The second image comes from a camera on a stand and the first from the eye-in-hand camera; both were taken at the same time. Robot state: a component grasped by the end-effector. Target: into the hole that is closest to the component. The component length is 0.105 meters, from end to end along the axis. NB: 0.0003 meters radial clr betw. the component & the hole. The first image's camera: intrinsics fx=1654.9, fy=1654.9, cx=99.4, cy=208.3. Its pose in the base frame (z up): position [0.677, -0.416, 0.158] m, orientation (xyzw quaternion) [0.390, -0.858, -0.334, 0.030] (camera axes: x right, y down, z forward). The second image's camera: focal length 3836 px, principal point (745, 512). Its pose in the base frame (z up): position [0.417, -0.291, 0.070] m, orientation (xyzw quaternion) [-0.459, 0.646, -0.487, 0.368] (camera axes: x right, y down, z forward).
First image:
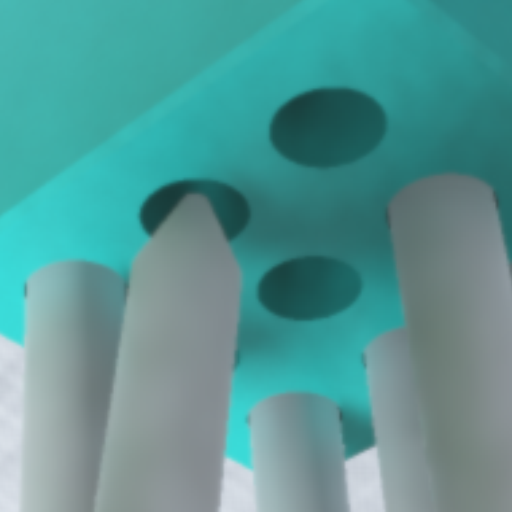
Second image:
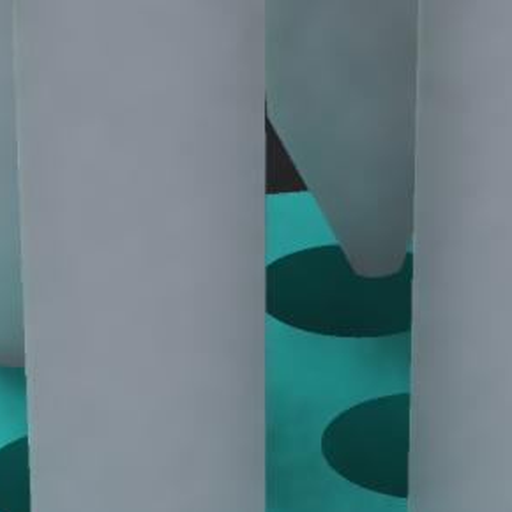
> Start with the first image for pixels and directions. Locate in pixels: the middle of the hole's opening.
(194, 215)
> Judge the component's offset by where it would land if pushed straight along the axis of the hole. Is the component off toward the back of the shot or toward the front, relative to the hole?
Toward the front
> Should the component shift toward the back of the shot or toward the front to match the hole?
Toward the back
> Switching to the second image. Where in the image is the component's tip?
(377, 268)
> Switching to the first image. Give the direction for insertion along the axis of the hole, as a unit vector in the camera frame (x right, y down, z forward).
[0.00, -0.76, 0.65]
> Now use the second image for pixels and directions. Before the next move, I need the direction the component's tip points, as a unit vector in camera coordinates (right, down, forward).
[0.04, 0.90, 0.43]
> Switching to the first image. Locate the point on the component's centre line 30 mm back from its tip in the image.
(163, 458)
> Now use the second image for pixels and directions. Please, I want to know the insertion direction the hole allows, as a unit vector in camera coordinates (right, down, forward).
[-0.06, 0.86, 0.51]
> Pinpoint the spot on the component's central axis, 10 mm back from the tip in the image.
(363, 95)
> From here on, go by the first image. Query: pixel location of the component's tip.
(195, 202)
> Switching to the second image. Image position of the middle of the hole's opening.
(354, 289)
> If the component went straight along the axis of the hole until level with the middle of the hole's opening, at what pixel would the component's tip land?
(377, 273)
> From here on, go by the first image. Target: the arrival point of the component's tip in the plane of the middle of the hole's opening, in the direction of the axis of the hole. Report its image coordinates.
(195, 200)
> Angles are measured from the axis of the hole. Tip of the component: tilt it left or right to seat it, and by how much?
Left by 7°
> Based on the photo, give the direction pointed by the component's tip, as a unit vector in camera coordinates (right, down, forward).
[0.13, -0.73, 0.67]
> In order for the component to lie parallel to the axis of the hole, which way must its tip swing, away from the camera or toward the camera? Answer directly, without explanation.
toward
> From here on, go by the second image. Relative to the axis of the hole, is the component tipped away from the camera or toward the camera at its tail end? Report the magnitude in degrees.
away, 6°
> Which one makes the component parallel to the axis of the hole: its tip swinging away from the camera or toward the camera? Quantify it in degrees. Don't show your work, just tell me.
away, 6°
